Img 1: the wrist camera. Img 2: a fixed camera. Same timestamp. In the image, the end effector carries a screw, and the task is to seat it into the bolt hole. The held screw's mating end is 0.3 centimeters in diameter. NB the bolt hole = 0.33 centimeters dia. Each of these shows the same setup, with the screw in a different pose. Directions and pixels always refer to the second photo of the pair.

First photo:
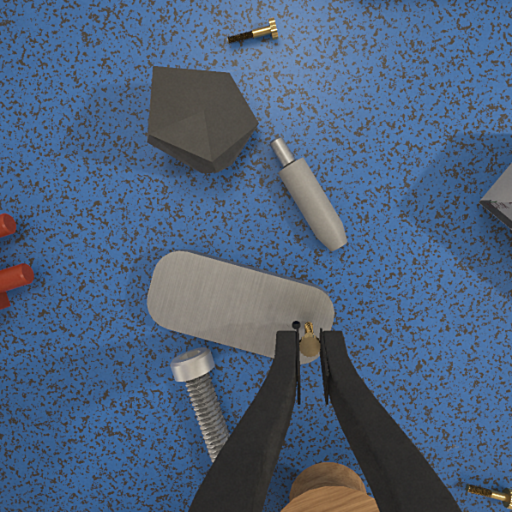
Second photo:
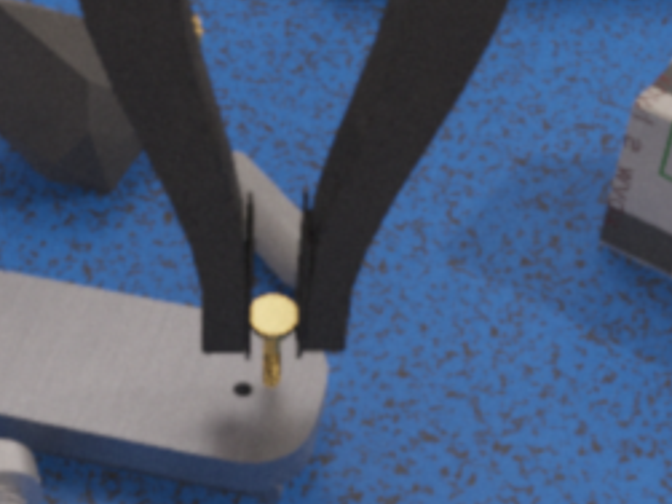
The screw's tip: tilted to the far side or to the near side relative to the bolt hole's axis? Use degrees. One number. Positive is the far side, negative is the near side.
7
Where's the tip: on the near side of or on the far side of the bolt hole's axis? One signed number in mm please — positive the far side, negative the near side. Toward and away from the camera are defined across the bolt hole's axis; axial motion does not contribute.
0.6
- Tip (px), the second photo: [271, 380]
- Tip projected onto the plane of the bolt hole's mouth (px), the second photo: [270, 387]

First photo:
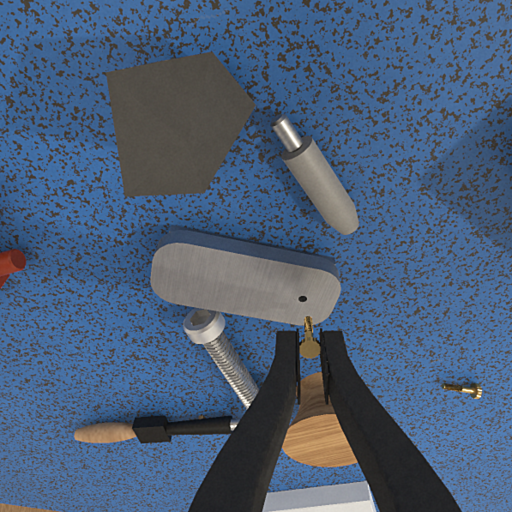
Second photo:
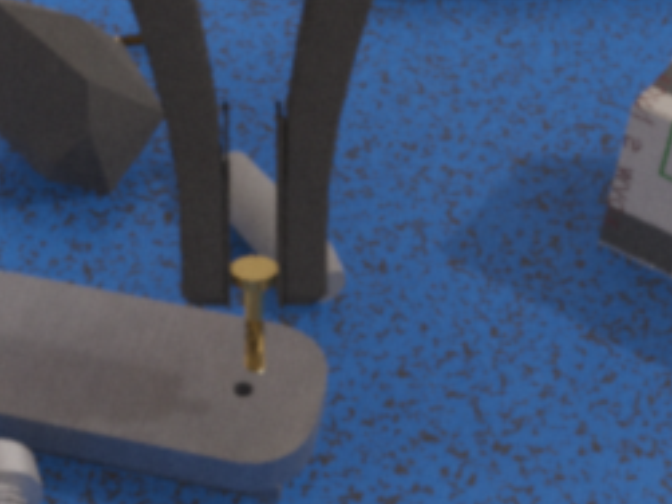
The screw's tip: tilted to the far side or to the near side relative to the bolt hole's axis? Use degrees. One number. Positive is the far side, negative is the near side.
-15
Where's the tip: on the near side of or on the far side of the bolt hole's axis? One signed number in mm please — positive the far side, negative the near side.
-2.3
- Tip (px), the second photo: [254, 367]
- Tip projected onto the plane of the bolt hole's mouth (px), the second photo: [254, 400]

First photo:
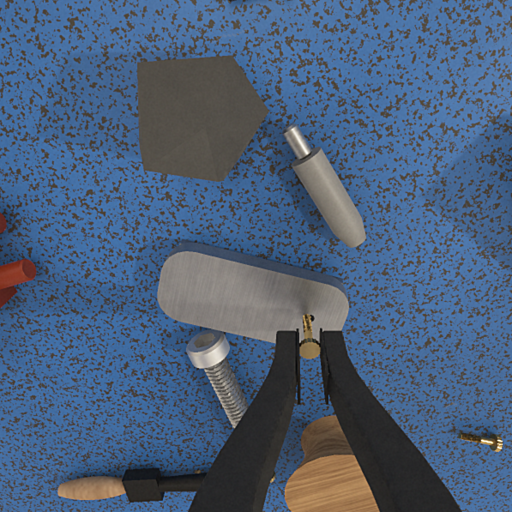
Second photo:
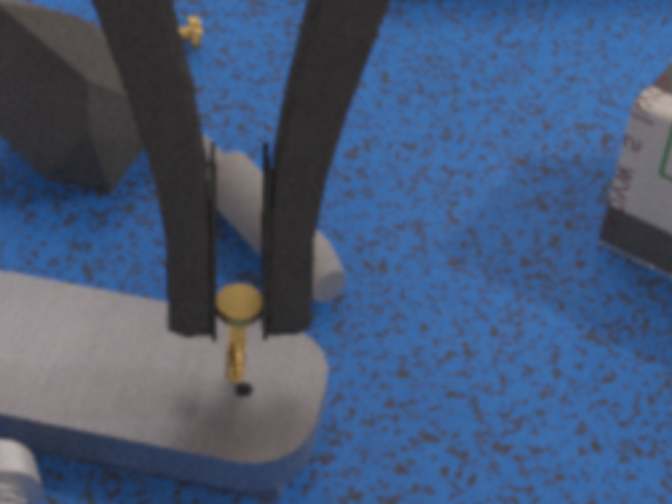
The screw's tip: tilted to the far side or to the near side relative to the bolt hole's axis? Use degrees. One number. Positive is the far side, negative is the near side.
2
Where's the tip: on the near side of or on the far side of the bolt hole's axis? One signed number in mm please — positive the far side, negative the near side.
1.6
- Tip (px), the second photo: [234, 375]
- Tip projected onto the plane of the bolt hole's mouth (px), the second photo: [234, 381]

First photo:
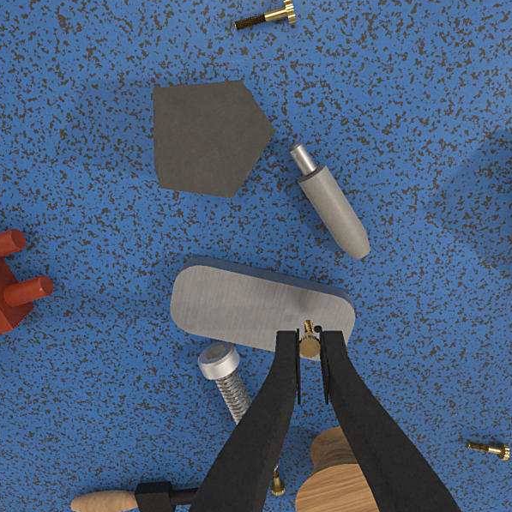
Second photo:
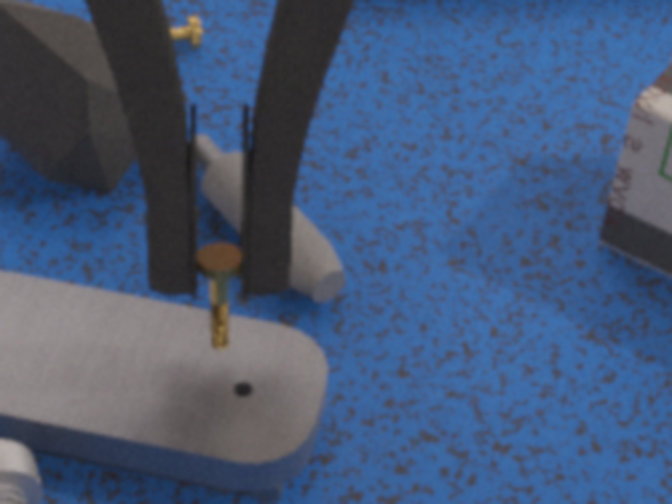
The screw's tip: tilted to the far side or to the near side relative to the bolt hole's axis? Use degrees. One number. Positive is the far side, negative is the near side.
-7
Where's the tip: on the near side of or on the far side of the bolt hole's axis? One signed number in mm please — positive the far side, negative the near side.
5.5
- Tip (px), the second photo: [220, 344]
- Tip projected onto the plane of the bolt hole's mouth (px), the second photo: [220, 363]
